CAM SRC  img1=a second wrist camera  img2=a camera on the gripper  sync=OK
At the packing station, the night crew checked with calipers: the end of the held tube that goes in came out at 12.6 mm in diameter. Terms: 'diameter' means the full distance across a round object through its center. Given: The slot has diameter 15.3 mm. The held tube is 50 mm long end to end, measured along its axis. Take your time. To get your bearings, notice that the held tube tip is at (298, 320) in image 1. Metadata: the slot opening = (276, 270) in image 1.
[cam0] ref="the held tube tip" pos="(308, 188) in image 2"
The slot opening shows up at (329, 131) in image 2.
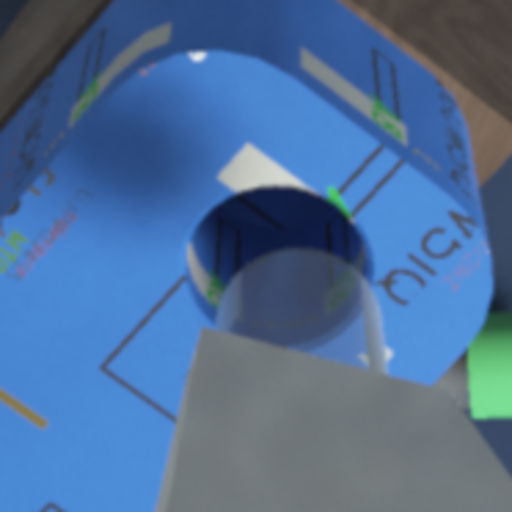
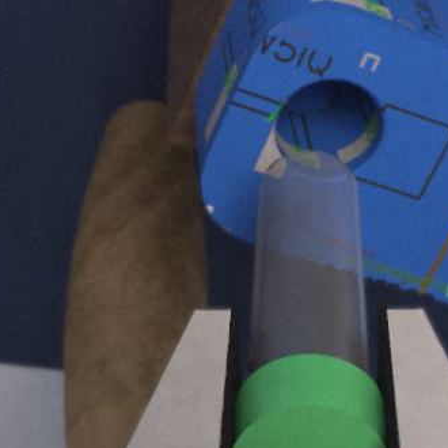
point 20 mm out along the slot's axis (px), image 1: (275, 400)
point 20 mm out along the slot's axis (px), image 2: (350, 205)
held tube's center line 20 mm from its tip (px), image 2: (308, 281)
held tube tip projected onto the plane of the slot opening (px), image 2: (295, 130)
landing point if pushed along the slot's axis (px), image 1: (297, 222)

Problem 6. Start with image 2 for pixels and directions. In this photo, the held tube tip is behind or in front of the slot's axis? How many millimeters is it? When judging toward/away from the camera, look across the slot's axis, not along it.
1.5 mm in front

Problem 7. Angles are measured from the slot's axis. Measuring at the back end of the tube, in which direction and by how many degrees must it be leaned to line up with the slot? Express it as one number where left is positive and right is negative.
-7°

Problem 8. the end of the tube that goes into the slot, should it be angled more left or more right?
left

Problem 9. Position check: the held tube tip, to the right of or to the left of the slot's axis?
left

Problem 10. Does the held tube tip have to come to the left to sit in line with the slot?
no

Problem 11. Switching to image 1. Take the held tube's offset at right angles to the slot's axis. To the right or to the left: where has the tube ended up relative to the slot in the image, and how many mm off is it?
To the right, 1.8 mm

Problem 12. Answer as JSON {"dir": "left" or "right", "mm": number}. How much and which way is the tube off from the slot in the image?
{"dir": "right", "mm": 1.8}

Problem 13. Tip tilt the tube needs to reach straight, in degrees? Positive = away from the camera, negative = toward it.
-7°
